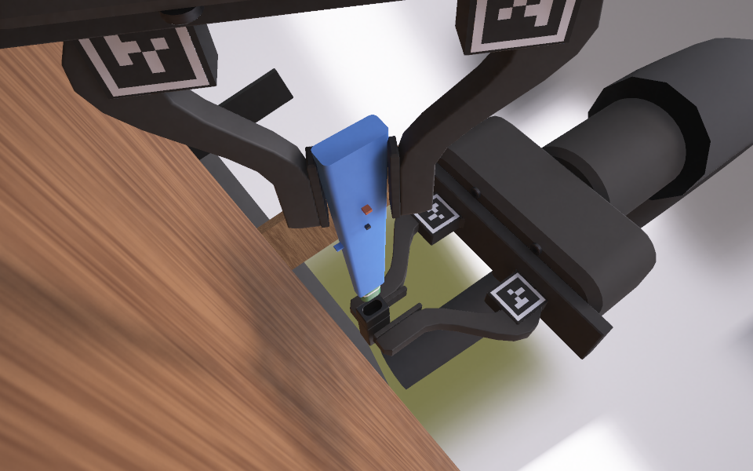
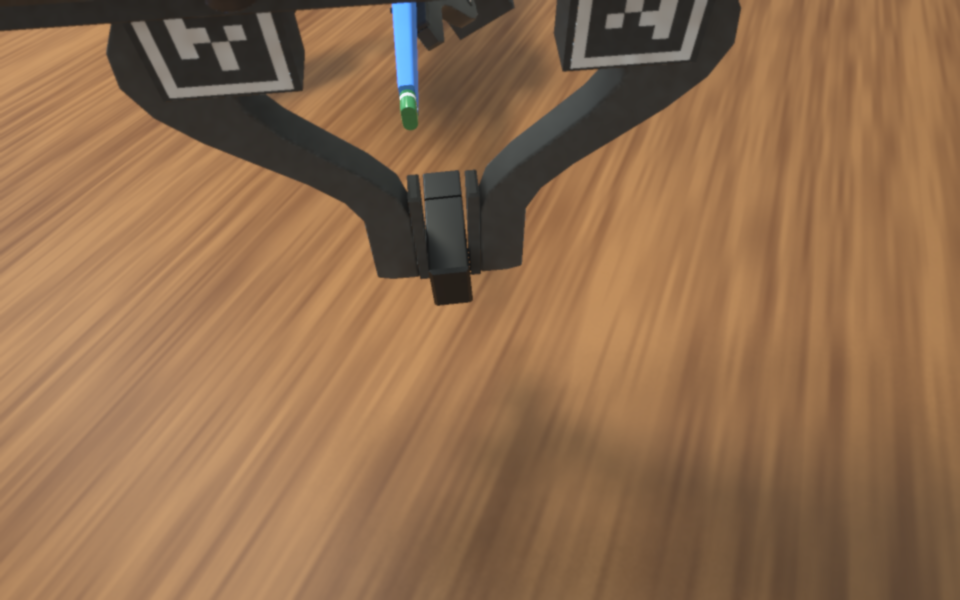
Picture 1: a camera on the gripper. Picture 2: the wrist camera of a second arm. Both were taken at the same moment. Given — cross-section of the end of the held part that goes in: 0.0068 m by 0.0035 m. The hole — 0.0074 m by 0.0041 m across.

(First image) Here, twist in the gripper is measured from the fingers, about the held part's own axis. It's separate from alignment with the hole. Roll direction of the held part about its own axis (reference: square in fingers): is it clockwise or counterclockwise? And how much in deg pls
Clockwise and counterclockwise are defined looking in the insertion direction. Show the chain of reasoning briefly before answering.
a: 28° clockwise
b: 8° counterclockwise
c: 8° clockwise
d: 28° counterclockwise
Across its tip, its midline runs from x=361, y=300 to x=379, y=288
Square in the fingers, that would run from x=359, y=295 to x=381, y=292
So it's rolled about 28° counterclockwise
So: d
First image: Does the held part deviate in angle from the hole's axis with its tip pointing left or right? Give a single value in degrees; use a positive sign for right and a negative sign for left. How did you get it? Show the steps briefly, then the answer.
Tip at x=370, y=294
50 mm back along its center line: x=358, y=199
If it were straight, that would be at x=357, y=199
The difference has a component of 0.5 px right
At about 4.39 px/mm, that's 0.5 / 4.39 = 0.1 mm
Its back end leans asin(0.1 / 50) = 0° that way
So: 0
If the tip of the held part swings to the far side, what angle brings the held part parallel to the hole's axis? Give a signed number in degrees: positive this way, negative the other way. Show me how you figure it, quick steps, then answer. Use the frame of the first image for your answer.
If it were straight, the held part would be seen about 26° from end-on
It's seen about 26° from end-on
Its back end leans 26 - 26 = 0°
So: 0
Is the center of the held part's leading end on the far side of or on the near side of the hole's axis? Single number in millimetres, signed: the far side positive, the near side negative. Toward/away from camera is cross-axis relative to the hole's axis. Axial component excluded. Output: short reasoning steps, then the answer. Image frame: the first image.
The first image: tip at x=370, y=294, hole at x=372, y=307
The second image: tip at x=409, y=118, hole at x=443, y=189
Let g be the gap along the axis, d the offset away from the first image's camera, and s the offset to the right in the first image
s ≈ 0.0 mm
In the first image it looks 4.1 mm out along the axis: 0.41 g + 0.91 d = 4.1
In the second image it looks 15.7 mm out along the axis: 0.71 g + 0.35 d + 0.61 s = 15.7
Solving: g = 25.6 mm, d = -7.0 mm
So: -7.0
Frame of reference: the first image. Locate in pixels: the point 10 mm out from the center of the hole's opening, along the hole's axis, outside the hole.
x=370, y=295
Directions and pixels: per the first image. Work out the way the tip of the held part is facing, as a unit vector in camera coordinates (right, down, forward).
[0.05, 0.52, 0.85]
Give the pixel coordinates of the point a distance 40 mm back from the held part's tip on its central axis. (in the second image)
x=404, y=14
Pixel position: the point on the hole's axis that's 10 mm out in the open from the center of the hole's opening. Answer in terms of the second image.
x=440, y=154
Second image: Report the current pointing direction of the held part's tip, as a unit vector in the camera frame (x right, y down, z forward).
[0.09, 0.81, -0.58]
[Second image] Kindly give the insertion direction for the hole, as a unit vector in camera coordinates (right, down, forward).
[0.09, 0.81, -0.58]
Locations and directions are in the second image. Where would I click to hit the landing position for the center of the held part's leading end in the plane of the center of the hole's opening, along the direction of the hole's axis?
x=413, y=204
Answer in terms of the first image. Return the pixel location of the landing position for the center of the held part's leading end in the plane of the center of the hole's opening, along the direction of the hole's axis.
x=374, y=326
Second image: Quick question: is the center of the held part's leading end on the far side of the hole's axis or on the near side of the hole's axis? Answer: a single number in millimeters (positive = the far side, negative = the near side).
3.7
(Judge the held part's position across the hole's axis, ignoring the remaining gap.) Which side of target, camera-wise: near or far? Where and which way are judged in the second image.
Far.
